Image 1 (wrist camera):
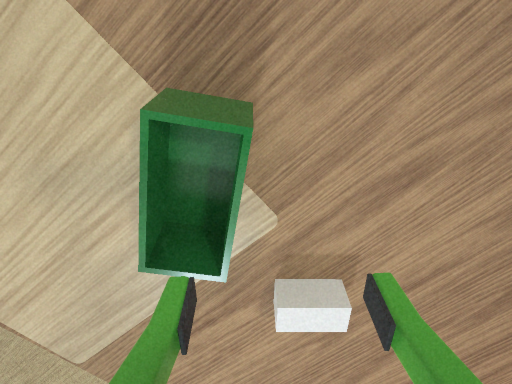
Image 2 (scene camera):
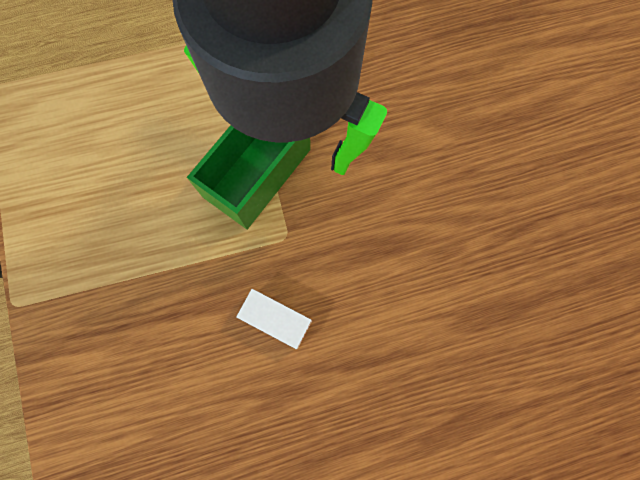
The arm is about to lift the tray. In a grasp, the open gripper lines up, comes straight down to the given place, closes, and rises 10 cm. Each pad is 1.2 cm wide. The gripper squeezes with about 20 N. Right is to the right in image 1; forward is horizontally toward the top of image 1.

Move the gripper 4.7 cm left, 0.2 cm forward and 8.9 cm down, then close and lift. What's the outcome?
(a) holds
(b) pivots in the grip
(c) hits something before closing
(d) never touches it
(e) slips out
a

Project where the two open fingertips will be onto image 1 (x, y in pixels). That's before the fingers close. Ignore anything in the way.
[140, 181] and [246, 180]

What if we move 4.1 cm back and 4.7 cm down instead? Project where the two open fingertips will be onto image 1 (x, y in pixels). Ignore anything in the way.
[214, 281] and [328, 279]

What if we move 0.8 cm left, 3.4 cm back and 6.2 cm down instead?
[202, 255] and [311, 253]

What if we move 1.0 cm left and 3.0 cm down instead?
[184, 240] and [323, 238]

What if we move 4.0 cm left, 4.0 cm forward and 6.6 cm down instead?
[128, 133] and [257, 131]

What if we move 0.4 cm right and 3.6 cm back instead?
[211, 350] and [360, 347]

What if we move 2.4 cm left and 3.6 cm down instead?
[157, 234] and [292, 232]

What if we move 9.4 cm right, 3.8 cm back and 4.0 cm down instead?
[383, 285] and [501, 283]

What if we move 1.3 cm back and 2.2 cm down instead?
[205, 274] and [345, 271]
